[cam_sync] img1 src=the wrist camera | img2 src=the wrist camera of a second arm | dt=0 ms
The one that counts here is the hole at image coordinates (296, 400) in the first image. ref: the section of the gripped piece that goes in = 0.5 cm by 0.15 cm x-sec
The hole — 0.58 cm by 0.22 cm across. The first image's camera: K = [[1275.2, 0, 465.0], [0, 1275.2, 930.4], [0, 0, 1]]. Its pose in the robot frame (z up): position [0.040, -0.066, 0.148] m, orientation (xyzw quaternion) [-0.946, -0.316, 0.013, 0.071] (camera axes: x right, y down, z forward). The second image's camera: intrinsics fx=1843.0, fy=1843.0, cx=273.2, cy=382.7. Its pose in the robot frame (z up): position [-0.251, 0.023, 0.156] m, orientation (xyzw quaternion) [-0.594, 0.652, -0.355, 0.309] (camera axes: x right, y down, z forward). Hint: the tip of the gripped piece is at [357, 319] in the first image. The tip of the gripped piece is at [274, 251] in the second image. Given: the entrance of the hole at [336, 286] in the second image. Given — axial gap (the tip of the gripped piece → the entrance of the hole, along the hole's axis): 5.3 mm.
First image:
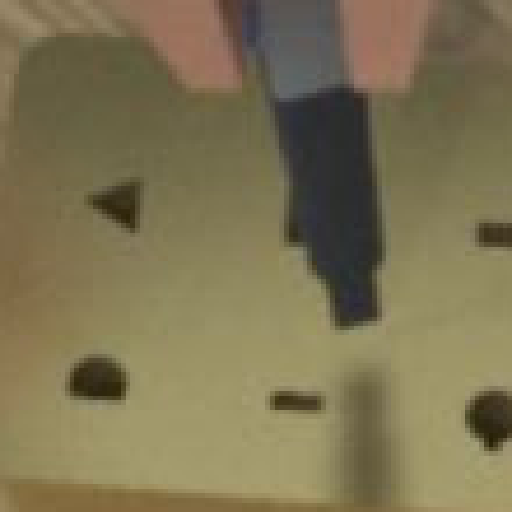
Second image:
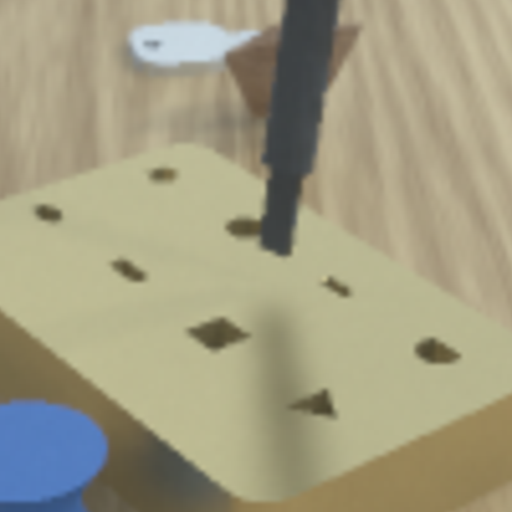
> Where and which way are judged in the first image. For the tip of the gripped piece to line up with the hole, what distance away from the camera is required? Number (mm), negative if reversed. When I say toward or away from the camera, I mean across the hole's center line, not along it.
-5
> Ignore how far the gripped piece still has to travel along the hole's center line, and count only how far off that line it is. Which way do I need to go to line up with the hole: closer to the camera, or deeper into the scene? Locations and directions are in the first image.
Closer to the camera.
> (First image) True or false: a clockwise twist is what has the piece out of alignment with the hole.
False
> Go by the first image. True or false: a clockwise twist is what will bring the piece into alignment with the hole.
True
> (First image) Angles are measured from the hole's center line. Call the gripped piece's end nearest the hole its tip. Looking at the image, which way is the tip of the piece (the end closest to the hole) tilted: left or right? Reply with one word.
right
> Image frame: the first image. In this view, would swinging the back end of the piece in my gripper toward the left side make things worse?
Yes
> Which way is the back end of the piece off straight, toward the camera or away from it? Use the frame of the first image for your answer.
Toward the camera, by 8°.
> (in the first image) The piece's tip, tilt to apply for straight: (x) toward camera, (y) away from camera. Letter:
x
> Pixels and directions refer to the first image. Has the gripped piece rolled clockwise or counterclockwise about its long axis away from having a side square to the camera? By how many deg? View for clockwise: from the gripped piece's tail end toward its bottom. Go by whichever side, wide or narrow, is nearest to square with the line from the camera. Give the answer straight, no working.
6° counterclockwise
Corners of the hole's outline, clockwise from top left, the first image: [271, 389], [323, 393], [321, 411], [269, 407]
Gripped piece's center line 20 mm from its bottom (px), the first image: [338, 215]
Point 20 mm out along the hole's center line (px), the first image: [273, 283]
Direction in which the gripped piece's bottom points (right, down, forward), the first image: [0.00, 0.00, 1.00]
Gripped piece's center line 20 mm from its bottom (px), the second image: [293, 123]
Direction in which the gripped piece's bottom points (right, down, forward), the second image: [-0.14, 0.86, 0.48]
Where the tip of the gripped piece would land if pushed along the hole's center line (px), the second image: [273, 282]
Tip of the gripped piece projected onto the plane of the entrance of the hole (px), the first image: [360, 348]
